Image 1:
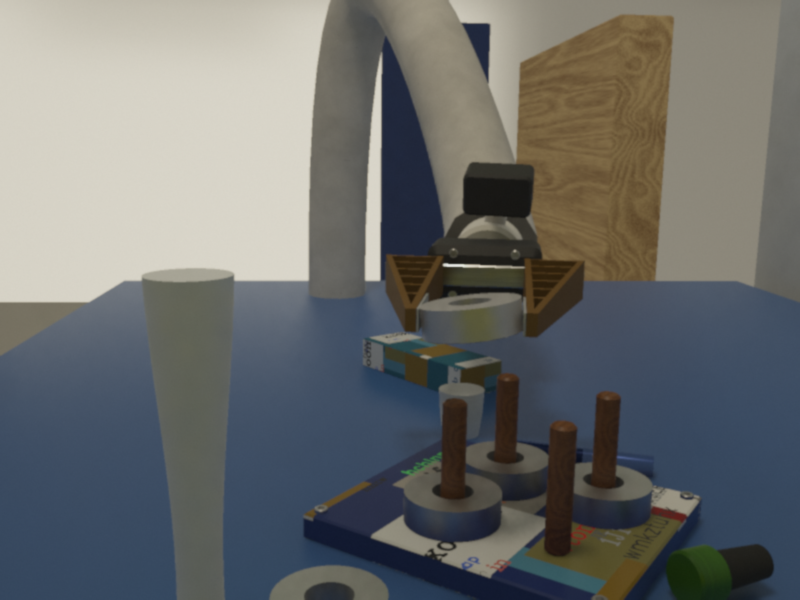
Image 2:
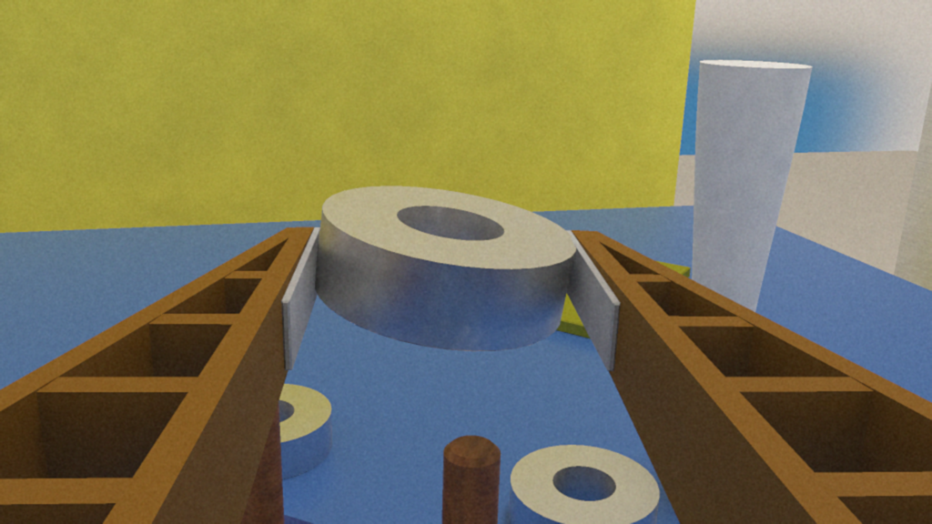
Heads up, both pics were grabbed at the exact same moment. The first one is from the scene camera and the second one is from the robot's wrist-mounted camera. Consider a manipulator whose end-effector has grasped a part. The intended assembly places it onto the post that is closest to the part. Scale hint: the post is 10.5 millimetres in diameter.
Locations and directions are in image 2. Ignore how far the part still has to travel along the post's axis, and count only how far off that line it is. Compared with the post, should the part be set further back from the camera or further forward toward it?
Further back
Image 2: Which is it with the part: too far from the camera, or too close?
Too close to the camera, 1 mm.
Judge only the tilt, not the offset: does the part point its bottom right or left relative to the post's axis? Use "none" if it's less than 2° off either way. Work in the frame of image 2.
left
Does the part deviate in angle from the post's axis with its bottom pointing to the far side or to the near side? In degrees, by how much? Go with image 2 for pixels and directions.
1° to the far side
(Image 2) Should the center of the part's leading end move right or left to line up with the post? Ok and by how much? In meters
0.007 m right
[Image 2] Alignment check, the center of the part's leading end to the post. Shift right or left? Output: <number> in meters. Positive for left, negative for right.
-0.007
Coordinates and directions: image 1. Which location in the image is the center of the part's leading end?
(473, 333)
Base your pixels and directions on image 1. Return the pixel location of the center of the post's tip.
(455, 401)
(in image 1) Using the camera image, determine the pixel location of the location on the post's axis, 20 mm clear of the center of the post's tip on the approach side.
(456, 354)
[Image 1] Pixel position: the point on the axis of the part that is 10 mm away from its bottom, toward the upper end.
(470, 309)
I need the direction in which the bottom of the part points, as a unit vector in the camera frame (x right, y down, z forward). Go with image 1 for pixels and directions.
[0.11, 0.98, 0.14]
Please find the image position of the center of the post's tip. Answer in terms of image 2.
(472, 446)
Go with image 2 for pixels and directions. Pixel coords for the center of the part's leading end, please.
(438, 296)
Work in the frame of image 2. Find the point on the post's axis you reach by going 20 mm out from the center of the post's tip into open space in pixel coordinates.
(475, 345)
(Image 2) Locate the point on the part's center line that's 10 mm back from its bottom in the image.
(447, 240)
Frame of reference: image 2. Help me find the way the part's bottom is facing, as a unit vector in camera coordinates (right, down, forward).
[-0.16, 0.93, 0.32]
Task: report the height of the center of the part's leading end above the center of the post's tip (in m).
0.029
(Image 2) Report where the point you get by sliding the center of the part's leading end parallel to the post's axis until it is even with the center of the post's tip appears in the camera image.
(435, 448)
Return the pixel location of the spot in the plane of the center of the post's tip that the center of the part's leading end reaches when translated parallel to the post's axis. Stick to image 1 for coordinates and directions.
(471, 401)
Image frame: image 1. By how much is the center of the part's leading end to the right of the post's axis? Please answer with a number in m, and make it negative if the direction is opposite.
+0.007
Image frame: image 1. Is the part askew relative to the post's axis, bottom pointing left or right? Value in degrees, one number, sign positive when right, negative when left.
+7
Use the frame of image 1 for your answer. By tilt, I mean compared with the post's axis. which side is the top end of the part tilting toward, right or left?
left
